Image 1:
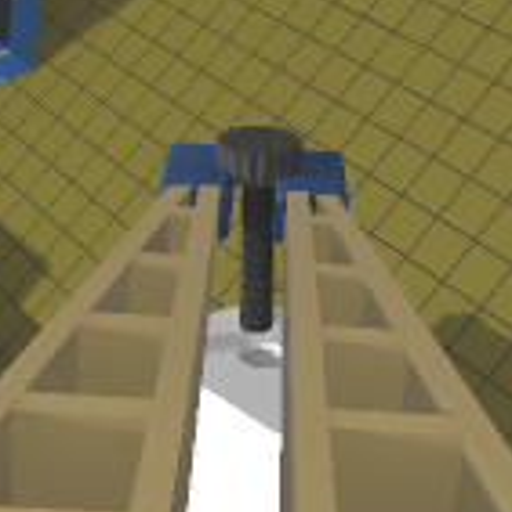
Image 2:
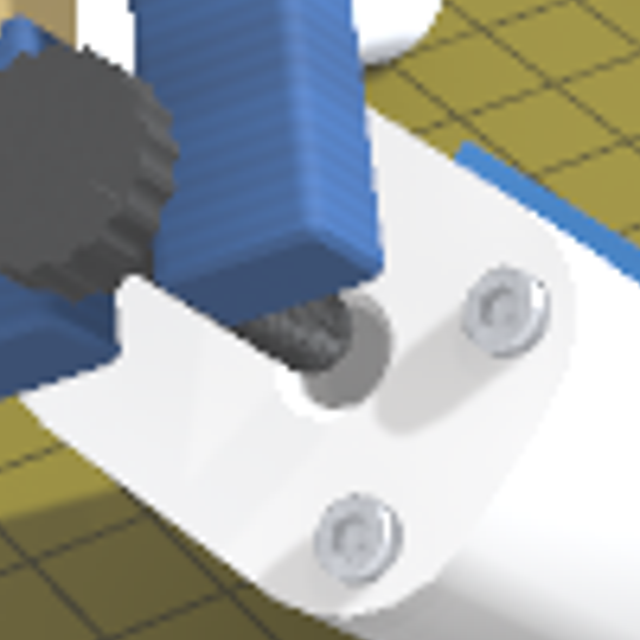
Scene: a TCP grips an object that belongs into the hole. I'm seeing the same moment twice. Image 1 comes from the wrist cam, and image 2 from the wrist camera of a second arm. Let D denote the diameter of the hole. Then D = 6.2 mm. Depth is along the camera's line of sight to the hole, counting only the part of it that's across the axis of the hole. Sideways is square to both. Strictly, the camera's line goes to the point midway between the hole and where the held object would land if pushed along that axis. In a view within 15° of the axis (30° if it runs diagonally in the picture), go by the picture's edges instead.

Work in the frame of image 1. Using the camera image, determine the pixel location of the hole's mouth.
(263,354)

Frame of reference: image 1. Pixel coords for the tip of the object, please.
(256,326)

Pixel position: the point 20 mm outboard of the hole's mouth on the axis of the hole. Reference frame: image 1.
(272,234)

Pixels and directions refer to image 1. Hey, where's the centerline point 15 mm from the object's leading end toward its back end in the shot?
(258,235)

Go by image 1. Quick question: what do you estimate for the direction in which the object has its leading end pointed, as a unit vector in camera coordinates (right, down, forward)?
[-0.03, 0.92, 0.39]

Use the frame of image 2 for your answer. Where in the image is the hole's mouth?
(333,352)

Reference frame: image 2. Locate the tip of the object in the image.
(316,334)

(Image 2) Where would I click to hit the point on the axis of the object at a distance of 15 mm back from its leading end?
(184,249)

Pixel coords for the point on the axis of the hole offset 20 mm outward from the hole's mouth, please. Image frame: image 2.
(146,245)

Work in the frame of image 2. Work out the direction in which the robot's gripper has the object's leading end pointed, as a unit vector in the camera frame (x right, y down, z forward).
[0.46, 0.28, 0.84]

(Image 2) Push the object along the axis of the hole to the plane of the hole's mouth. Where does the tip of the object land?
(354,356)

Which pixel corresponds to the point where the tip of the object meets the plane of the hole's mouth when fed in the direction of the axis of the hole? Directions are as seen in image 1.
(254,352)

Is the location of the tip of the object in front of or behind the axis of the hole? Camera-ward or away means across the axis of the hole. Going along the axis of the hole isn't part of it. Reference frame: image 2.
In front

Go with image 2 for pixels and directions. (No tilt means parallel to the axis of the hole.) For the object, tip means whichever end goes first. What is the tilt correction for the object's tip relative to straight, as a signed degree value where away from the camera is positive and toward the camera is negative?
-2°

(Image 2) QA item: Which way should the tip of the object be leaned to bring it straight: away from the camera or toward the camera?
The tip should be leaned 2° toward the camera.
